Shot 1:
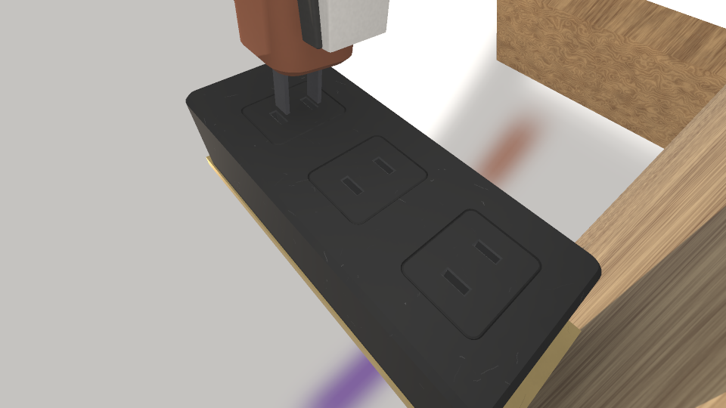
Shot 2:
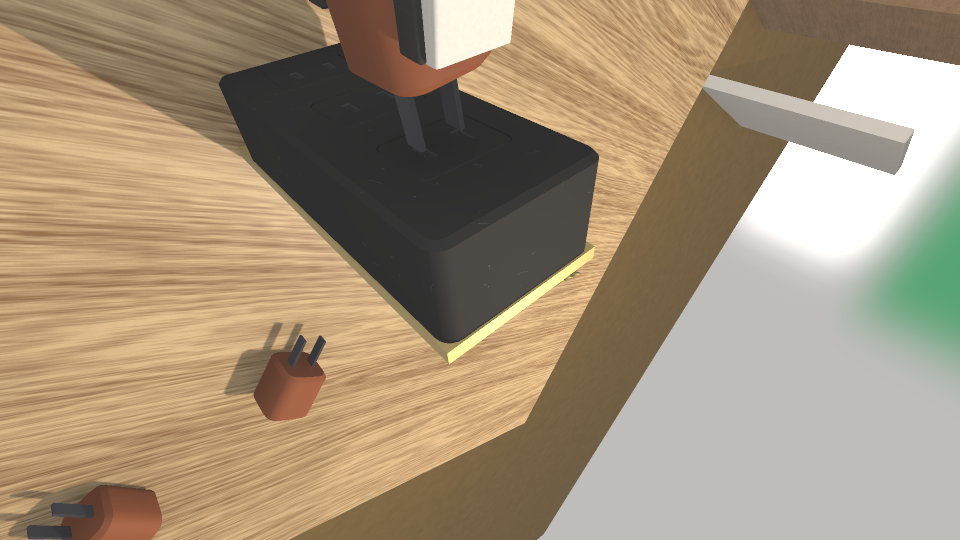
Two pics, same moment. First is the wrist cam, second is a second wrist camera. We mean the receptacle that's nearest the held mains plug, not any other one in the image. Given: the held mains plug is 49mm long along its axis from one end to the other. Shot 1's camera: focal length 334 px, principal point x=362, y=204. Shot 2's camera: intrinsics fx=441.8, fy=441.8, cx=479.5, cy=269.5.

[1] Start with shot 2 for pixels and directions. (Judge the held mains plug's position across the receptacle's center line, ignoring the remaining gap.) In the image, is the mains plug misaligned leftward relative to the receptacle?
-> Yes
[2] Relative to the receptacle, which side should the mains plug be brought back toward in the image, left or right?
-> Right
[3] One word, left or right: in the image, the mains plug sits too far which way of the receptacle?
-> left
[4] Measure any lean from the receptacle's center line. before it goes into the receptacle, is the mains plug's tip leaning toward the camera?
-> no
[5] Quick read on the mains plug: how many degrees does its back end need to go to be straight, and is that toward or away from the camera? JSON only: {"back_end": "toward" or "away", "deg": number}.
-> {"back_end": "away", "deg": 3}
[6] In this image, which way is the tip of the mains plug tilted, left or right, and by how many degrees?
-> Right, 5 degrees
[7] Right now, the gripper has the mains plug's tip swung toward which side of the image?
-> Right
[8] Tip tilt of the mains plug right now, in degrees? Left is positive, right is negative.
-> -5°
